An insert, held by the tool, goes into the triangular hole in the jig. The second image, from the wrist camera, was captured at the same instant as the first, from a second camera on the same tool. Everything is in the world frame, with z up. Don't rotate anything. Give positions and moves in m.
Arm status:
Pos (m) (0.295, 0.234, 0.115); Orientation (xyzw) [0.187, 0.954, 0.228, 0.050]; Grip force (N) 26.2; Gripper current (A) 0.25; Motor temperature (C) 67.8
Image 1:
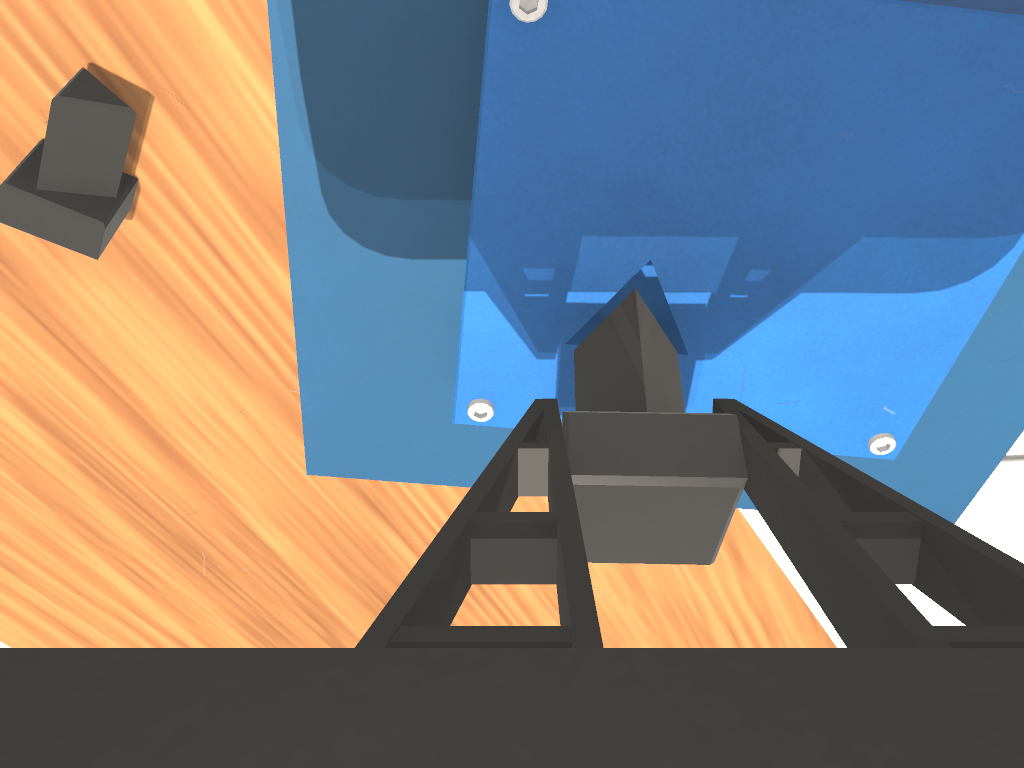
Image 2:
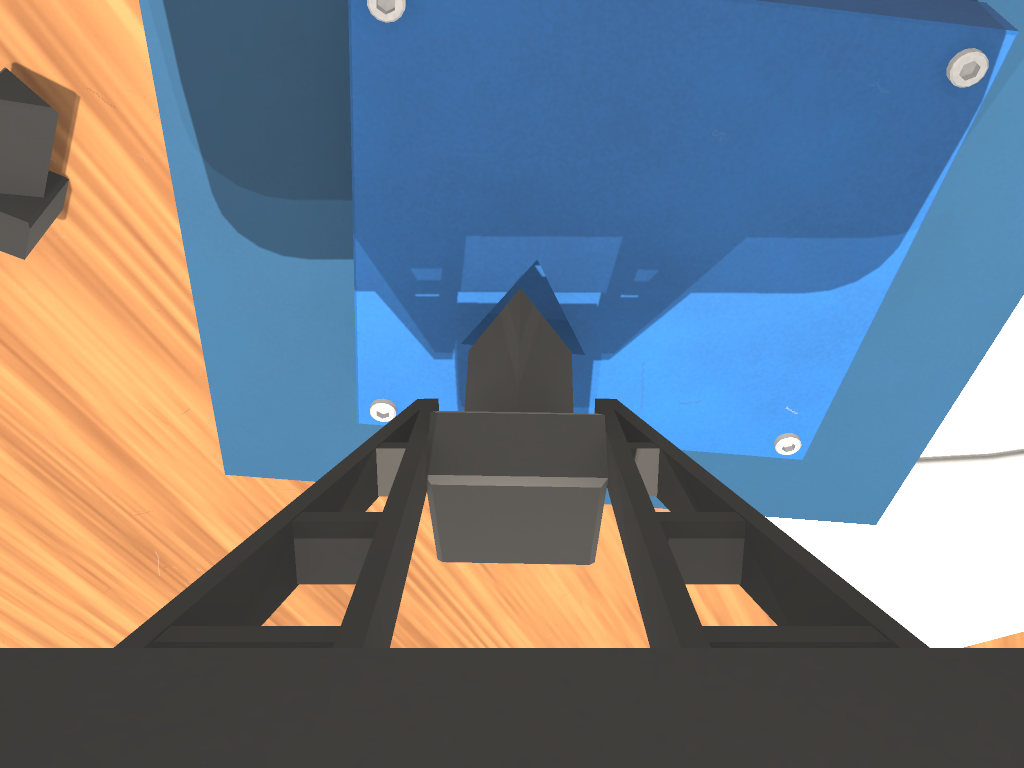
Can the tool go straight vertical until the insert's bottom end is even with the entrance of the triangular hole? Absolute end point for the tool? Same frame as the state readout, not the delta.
(0.295, 0.234, 0.113)

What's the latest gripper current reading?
0.25 A
